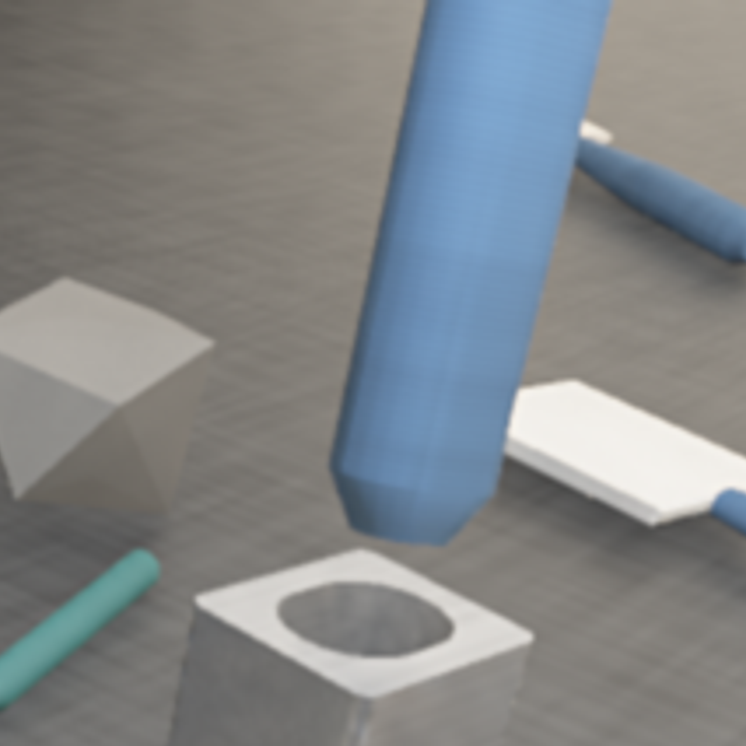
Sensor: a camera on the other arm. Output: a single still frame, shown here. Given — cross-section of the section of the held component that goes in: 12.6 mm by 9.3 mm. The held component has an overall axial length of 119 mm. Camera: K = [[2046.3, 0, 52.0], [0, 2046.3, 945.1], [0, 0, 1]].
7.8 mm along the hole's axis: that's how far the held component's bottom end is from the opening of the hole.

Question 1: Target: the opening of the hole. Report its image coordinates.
(365, 618)
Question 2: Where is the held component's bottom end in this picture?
(398, 535)
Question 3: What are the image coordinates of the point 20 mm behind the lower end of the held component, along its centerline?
(465, 242)
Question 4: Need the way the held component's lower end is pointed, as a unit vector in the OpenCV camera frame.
[-0.16, 0.92, 0.35]
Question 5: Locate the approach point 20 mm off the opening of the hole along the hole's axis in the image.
(431, 354)
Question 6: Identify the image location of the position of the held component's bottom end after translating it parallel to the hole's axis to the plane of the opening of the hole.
(373, 634)
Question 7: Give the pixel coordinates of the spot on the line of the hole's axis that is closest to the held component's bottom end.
(390, 520)
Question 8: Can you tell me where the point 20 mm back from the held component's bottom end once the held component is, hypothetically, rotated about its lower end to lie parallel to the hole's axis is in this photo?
(470, 252)
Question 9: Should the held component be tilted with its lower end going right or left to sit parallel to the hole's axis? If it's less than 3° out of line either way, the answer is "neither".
neither
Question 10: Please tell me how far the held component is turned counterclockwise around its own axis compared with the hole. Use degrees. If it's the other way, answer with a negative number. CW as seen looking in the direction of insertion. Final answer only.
-14
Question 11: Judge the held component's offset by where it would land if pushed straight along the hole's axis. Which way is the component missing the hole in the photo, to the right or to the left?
It's missing it to the right.
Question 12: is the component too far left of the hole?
no
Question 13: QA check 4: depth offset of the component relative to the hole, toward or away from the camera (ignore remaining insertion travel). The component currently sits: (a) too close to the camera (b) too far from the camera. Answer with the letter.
a
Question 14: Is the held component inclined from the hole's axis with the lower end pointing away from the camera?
no
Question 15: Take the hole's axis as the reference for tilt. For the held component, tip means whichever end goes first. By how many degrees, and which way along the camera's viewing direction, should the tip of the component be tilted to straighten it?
13° away from the camera
